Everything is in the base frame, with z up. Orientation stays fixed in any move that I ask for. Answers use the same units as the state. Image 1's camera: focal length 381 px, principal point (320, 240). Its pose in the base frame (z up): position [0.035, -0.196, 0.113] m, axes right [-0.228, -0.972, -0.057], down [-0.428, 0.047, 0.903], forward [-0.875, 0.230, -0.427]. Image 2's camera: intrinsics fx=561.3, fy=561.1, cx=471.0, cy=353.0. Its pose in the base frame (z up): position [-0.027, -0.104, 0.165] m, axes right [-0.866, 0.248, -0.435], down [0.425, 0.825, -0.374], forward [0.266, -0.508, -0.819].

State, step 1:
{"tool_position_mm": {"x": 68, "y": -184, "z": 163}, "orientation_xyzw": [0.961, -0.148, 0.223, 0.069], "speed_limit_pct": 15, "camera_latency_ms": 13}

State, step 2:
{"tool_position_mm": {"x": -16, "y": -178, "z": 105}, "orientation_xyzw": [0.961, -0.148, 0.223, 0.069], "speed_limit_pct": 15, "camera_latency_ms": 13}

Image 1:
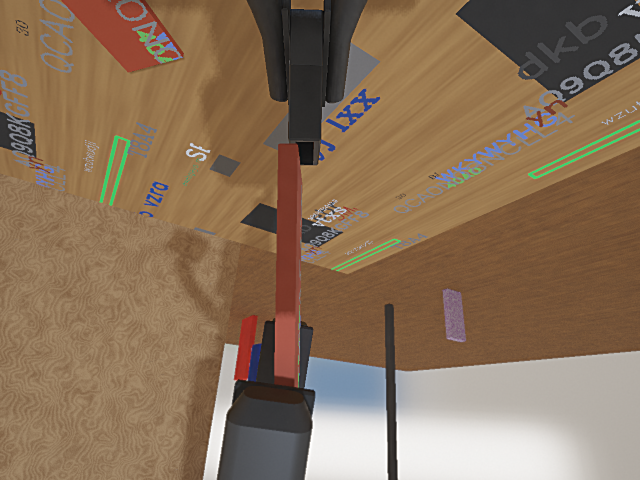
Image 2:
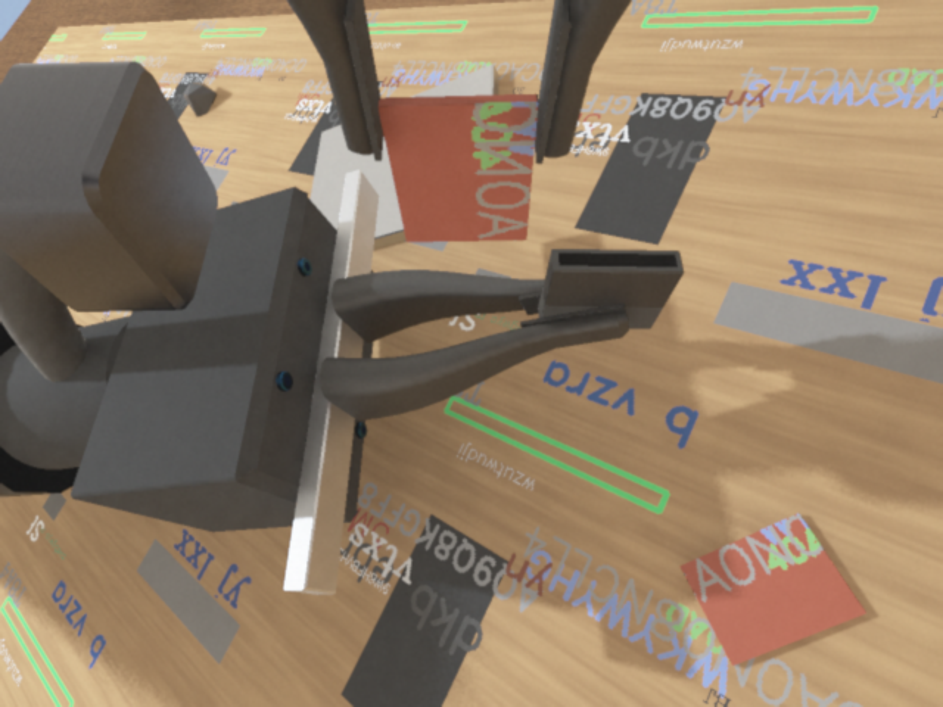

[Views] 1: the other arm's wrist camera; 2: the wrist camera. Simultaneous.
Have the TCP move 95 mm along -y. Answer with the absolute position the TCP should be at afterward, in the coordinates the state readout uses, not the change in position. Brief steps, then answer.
Now at {"x": -16, "y": -178, "z": 105}
Move by {"x": 0, "y": -95, "z": 0}
x: -16 + 0 = -16
y: -178 - 95 = -273
z: 105 + 0 = 105
Answer: {"x": -16, "y": -273, "z": 105}
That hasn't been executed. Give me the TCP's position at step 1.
{"x": 68, "y": -184, "z": 163}
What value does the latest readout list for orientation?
[0.961, -0.148, 0.223, 0.069]
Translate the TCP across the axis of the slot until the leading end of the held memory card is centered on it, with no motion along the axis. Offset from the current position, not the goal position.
{"x": -28, "y": 7, "z": -15}
